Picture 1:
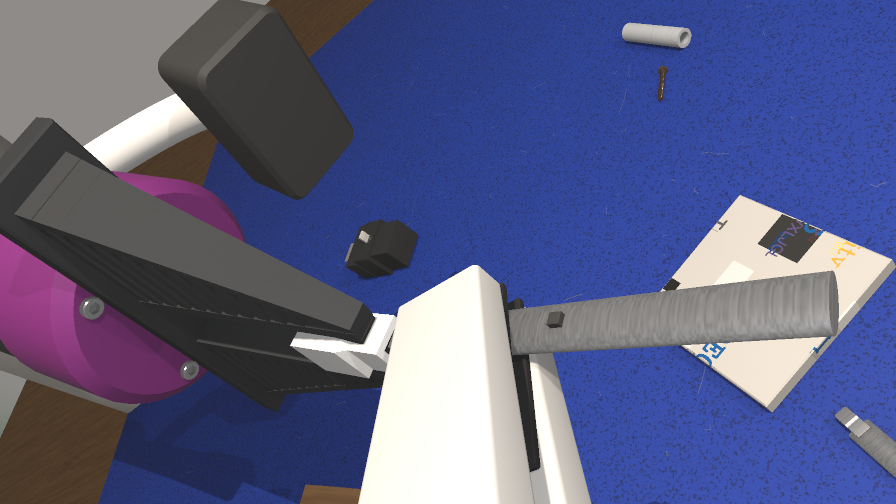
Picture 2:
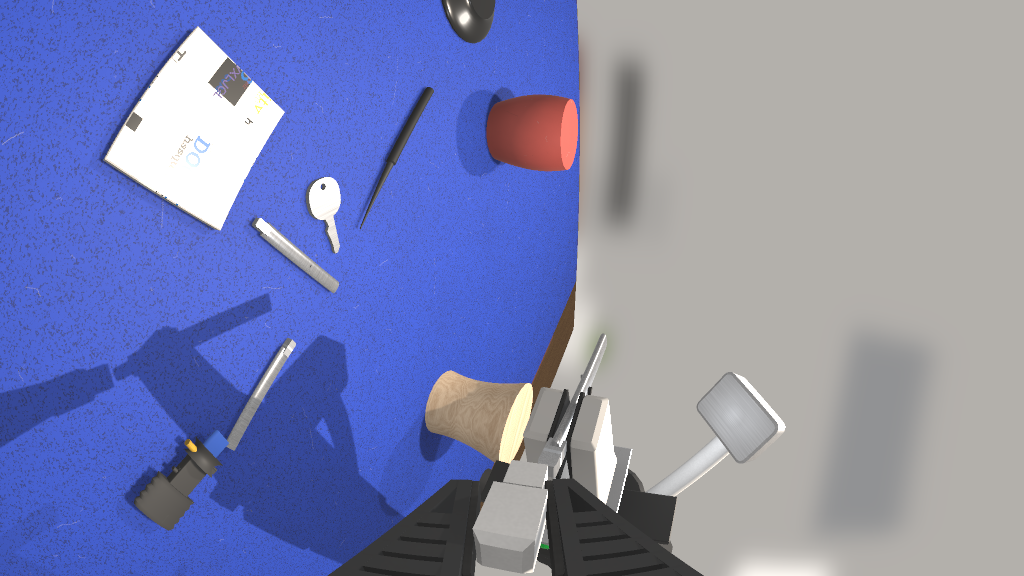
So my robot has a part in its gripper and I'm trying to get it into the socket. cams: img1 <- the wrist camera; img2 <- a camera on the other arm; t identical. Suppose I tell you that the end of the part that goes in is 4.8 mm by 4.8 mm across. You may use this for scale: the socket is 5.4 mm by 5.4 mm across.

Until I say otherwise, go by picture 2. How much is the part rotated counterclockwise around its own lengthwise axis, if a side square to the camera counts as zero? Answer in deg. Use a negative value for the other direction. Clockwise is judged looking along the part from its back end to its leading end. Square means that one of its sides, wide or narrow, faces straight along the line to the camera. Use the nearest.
-16
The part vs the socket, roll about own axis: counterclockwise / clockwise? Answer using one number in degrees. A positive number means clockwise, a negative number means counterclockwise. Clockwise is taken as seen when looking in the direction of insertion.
0
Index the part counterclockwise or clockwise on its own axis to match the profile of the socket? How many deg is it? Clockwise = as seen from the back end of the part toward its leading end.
0°
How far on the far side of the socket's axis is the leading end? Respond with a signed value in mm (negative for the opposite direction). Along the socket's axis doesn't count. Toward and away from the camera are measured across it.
0.2
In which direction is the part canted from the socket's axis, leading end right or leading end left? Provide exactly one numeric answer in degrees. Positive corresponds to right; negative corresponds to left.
-8
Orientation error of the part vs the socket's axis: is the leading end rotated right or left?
Left
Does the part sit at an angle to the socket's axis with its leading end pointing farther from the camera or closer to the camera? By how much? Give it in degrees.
Farther, 6°
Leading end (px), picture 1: [398, 342]
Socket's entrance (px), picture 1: [397, 345]
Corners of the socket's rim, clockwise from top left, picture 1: [395, 326], [410, 339], [400, 363], [384, 350]
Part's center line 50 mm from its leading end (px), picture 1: [638, 320]
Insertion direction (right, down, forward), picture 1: [-0.78, 0.00, 0.63]
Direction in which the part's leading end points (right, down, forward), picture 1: [-0.71, 0.16, 0.69]
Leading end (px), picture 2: [545, 470]
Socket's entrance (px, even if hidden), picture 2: [529, 475]
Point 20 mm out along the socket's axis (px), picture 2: [543, 429]
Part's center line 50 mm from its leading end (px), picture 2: [590, 371]
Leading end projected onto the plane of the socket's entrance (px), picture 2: [543, 479]
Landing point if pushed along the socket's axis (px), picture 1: [386, 340]
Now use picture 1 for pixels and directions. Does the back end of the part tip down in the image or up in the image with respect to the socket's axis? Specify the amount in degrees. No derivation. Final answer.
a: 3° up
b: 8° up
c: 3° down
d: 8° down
b
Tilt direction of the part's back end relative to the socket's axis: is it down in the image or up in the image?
Up
